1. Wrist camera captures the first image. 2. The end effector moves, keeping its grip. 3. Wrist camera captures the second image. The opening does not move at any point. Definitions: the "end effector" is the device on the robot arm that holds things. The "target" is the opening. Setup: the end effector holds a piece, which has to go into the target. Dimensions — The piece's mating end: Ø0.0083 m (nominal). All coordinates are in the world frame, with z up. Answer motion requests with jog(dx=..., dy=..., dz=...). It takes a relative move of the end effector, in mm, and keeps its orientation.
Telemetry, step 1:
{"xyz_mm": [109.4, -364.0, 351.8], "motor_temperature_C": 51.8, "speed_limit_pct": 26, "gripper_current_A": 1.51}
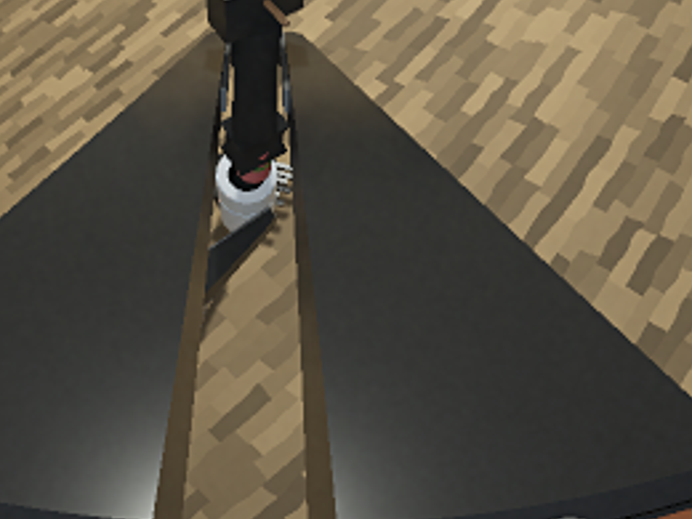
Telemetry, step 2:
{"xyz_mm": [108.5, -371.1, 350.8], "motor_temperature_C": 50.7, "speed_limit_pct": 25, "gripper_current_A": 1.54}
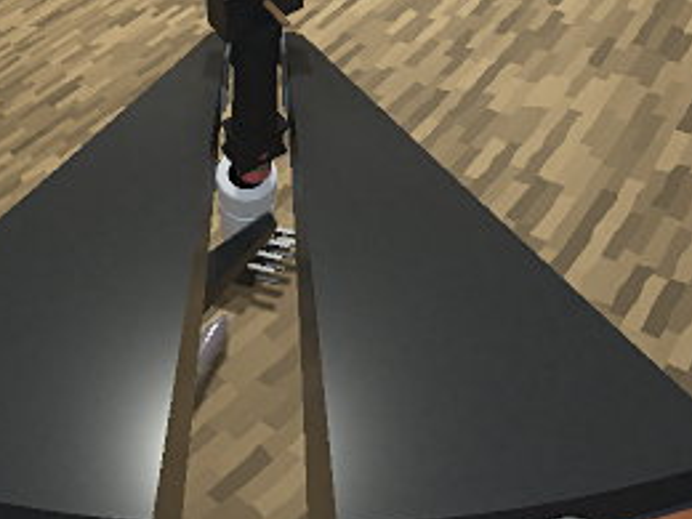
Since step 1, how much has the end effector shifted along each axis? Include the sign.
[-0.9, -7.1, -1.0]

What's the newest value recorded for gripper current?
1.54 A
